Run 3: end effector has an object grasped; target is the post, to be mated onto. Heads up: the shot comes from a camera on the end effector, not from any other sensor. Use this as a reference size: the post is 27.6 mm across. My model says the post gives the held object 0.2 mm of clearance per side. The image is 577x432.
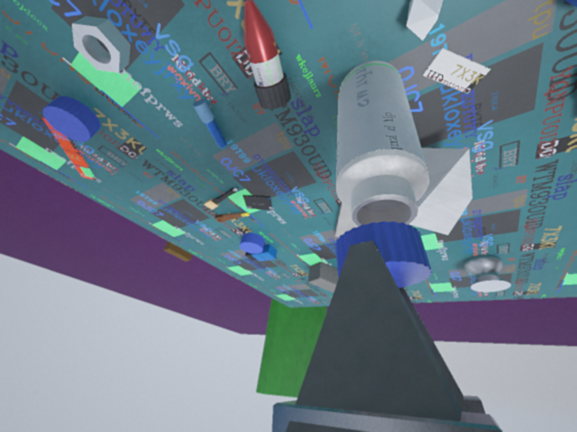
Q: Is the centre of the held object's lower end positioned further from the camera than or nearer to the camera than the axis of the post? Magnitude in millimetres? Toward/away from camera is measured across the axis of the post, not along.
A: Further, 2 mm
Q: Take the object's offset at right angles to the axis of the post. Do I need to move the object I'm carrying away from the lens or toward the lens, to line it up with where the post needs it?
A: I need to move it toward the lens.
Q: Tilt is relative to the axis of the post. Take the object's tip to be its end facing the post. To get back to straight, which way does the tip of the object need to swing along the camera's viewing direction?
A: Away from the camera
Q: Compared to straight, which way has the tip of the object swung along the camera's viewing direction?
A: Toward the camera
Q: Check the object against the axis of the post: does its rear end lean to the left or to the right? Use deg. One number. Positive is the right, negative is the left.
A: 5
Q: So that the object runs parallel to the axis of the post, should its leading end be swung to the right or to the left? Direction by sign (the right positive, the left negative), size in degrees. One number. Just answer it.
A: 5
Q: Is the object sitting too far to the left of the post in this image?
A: Yes
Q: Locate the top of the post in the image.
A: [383, 215]
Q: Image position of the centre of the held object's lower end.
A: [376, 242]
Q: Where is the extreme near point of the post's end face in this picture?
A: [381, 196]
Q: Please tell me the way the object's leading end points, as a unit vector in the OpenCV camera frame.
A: [0.03, -0.84, 0.54]
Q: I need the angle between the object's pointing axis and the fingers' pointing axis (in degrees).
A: 0°
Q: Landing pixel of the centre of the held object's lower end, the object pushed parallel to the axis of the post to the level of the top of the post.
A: [374, 219]
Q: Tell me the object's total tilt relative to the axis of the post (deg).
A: 7°
